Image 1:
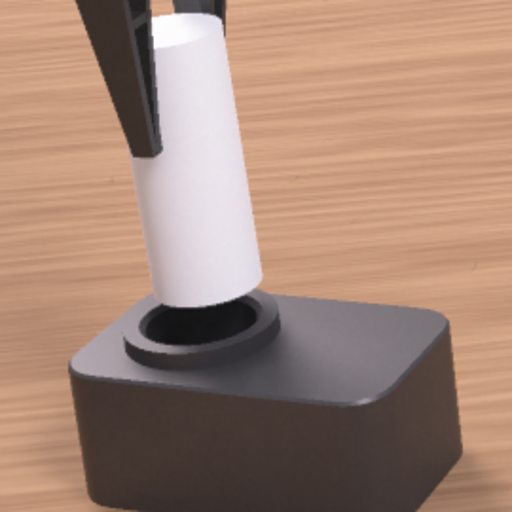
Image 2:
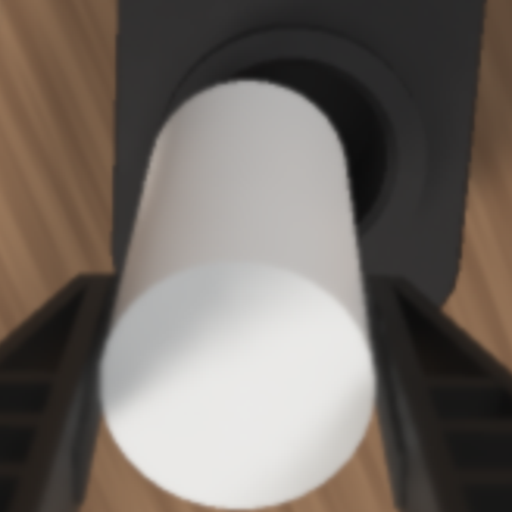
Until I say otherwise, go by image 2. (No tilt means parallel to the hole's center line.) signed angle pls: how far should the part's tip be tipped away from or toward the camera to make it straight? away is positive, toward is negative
+2°

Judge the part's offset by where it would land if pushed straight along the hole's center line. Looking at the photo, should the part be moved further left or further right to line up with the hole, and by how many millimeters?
Further right, 5.1 mm
